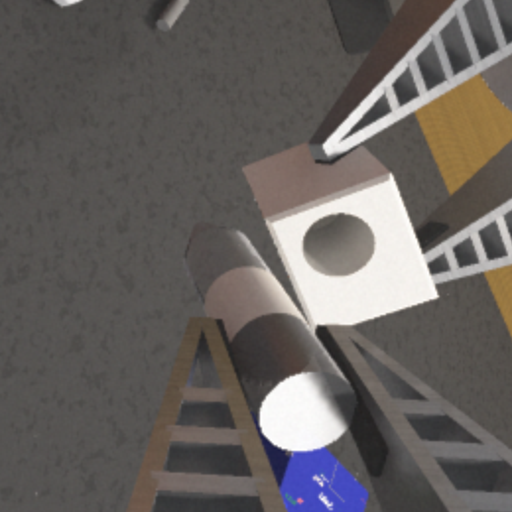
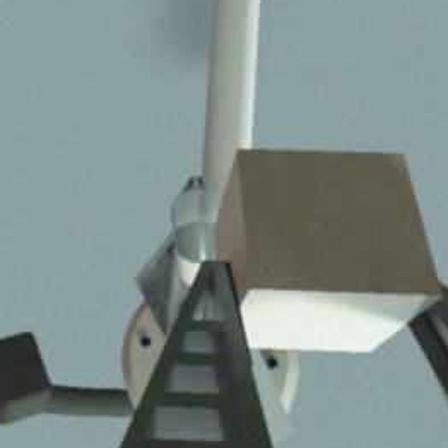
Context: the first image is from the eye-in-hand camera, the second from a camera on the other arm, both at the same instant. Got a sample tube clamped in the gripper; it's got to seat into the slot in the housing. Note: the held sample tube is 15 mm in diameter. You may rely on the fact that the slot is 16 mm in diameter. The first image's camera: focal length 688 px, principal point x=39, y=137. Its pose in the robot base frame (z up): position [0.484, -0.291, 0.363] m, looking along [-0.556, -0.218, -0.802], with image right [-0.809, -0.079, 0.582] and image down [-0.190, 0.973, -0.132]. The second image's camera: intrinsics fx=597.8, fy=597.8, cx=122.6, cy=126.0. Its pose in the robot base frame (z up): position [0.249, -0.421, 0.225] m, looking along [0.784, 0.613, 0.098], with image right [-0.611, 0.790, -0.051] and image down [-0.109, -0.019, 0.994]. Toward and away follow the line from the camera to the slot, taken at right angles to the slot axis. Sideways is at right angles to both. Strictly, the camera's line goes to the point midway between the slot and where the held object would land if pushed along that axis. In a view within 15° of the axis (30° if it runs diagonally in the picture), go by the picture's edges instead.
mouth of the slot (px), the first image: x=338, y=245
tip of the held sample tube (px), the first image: x=200, y=228
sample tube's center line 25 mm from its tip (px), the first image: x=235, y=287
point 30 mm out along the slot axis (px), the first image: x=382, y=313
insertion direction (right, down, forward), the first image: [0.14, -0.28, 0.95]
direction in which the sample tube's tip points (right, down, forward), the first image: [-0.05, -0.34, 0.94]
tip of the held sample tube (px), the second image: x=195, y=181
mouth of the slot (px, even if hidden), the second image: x=265, y=280
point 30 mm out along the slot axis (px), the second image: x=244, y=318
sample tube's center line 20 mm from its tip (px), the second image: x=198, y=223
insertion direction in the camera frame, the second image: [0.00, -0.57, -0.82]
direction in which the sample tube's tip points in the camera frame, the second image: [-0.13, -0.68, -0.72]
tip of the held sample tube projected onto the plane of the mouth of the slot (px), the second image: x=195, y=180
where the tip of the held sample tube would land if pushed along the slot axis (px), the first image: x=200, y=227
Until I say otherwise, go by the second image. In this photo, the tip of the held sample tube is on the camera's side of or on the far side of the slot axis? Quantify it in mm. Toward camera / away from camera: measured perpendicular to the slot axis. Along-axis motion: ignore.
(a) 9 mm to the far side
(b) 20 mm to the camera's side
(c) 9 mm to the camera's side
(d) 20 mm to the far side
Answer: d
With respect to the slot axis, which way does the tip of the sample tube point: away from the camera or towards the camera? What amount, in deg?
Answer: 5 degrees away
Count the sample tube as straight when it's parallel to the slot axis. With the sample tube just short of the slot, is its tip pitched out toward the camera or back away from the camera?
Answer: Back away from the camera
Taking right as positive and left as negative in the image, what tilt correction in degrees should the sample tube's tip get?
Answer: 10°
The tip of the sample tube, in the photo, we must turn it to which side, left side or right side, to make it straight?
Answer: right
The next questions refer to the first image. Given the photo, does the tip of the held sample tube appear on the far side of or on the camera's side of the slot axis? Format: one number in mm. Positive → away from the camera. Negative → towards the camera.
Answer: -16
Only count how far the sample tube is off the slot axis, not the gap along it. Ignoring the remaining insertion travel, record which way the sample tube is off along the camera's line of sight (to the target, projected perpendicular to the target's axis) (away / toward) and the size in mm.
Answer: Toward, 16 mm
